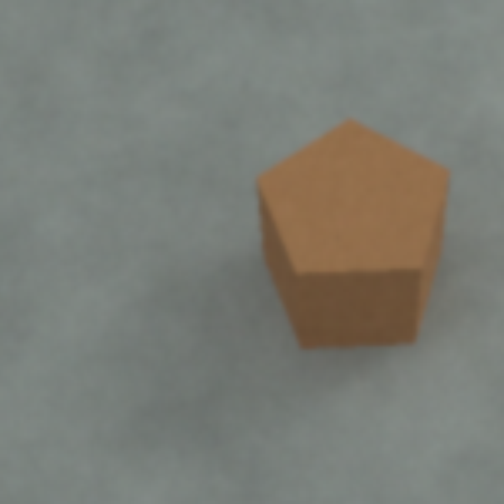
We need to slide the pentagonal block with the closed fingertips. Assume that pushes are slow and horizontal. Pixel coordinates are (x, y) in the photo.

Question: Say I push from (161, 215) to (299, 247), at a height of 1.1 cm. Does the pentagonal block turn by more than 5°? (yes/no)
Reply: no
